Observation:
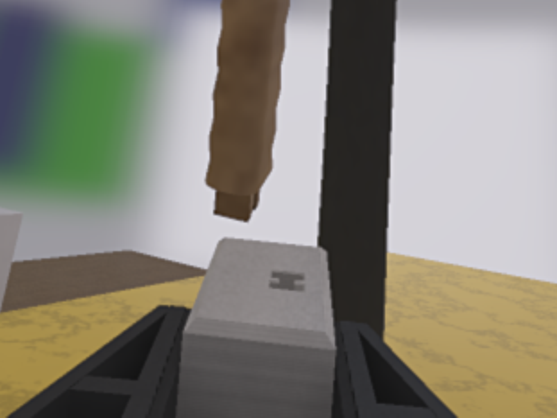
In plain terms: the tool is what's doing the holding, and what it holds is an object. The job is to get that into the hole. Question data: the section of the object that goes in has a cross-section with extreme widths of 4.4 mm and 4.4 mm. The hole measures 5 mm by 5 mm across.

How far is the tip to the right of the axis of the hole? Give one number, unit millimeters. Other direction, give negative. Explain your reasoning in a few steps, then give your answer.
Tip at [236, 210], hole at [287, 280]
Gap along the axis ≈ 15.1 mm
Pushed straight in, it lands at [226, 337]
Its miss has a component of 55.6 px left
Scale that way ≈ 7.4 px/mm
Offset = 55.6 / 7.4 = 7.5 mm
=> -7.5

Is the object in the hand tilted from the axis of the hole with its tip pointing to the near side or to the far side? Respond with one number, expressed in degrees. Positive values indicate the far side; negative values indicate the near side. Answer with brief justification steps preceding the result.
If it were straight, the object would be seen about 69° from end-on
It's seen about 61° from end-on
Its back end leans 69 - 61 = 8° to the near side, so its tip points to the far side
=> 8

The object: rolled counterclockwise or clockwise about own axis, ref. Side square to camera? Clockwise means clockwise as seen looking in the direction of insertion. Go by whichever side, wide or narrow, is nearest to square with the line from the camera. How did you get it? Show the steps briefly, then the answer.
Across its tip, its midline runs from [219, 206] to [253, 214]
Square to the camera, that would run from [218, 208] to [254, 211]
So it's rolled about 16° clockwise
=> Clockwise

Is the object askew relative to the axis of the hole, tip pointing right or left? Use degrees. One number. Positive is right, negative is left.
-1

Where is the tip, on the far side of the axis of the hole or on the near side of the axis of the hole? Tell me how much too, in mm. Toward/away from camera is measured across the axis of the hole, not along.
14.7 mm to the near side

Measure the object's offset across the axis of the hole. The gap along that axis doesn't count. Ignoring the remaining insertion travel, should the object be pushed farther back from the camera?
Yes.

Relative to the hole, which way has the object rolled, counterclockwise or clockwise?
Clockwise
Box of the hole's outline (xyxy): [269, 270, 303, 290]
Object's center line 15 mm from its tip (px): [248, 91]
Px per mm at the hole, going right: 6.7
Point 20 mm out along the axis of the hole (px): [297, 145]
